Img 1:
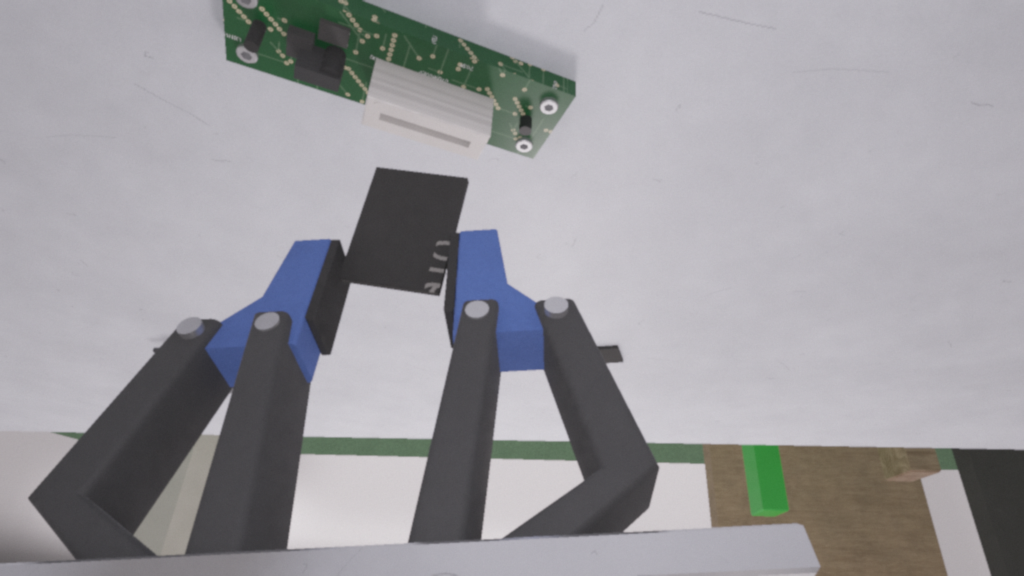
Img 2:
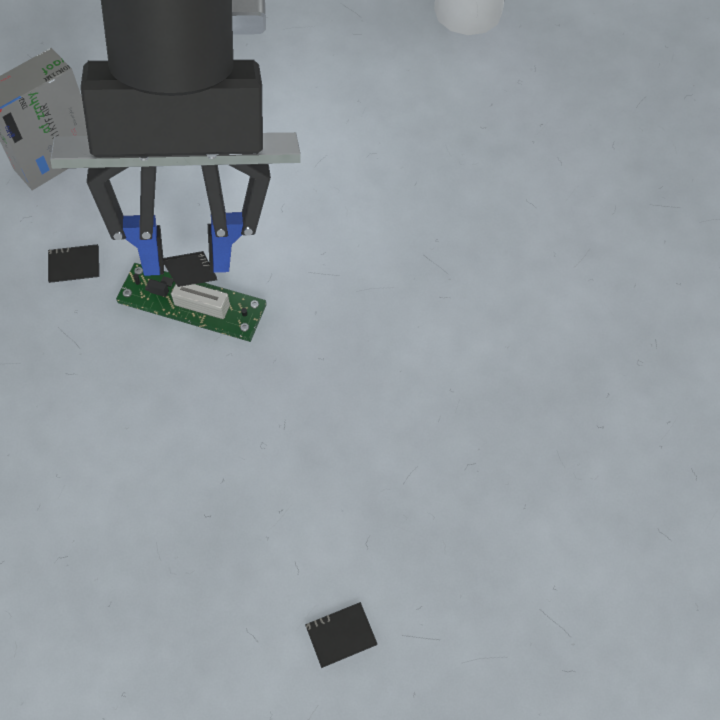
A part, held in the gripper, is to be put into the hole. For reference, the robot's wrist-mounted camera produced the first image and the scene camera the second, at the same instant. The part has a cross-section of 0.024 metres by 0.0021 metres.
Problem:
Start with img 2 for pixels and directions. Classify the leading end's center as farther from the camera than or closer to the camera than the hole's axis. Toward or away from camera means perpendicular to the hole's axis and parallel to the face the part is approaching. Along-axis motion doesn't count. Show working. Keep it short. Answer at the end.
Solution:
Img 2: leading end at (197, 282), hole at (199, 293)
Img 1: leading end at (422, 174), hole at (425, 130)
Let g be the gap along the axis, d the offset away from img 2's camera, and s the offset to the right in img 2
s ≈ 0.7 mm
In img 2 it looks 6.7 mm out along the axis: 0.54 g + 0.84 d = 6.7
In img 1 it looks 10.6 mm out along the axis: 0.74 g - 0.6 d - 0.3 s = 10.6
Solving: g = 13.9 mm, d = -0.9 mm
Final answer: closer
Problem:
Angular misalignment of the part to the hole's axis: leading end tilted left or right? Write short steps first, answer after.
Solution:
Leading end at (197, 282)
30 mm back along its center line: (183, 257)
If it were straight, that would be at (190, 254)
The difference has a component of 7.4 px left
At about 1.78 px/mm, that's 7.4 / 1.78 = 4.2 mm
Its rear end leans asin(4.2 / 30) = 8° that way, so its leading end points right
Final answer: right
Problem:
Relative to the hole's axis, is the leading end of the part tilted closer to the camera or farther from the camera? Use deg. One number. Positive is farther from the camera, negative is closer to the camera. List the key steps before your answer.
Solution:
Leading end at (197, 282)
30 mm back along its center line: (183, 257)
If it were straight, that would be at (190, 254)
The difference has a component of 1.6 px closer to the camera
At about 1.46 px/mm, that's 1.6 / 1.46 = 1.1 mm
Its rear end leans asin(1.1 / 30) = 2° that way, so its leading end points farther from the camera
Final answer: +2
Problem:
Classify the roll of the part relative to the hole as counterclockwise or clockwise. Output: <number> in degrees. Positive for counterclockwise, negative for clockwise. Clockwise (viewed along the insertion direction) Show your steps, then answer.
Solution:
Across its leading end, its midline runs from (177, 285) to (217, 278)
Matched to the hole, that would run from (179, 277) to (216, 286)
So it's rolled about 25° counterclockwise
Final answer: +25
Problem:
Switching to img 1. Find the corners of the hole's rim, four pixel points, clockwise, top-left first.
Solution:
(380, 112), (471, 141), (468, 147), (378, 119)
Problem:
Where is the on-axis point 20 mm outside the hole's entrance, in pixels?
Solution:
(415, 191)
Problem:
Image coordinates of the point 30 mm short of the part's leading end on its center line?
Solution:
(391, 279)
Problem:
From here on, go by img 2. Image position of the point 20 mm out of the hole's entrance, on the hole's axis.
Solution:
(194, 275)
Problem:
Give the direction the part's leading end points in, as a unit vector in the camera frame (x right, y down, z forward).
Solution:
[0.11, 0.39, 0.91]
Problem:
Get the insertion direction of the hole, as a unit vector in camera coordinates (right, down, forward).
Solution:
[-0.01, 0.46, 0.89]
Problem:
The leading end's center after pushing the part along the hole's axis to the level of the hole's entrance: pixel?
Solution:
(200, 294)
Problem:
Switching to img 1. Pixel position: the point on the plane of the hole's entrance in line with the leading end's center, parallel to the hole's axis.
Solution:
(429, 133)
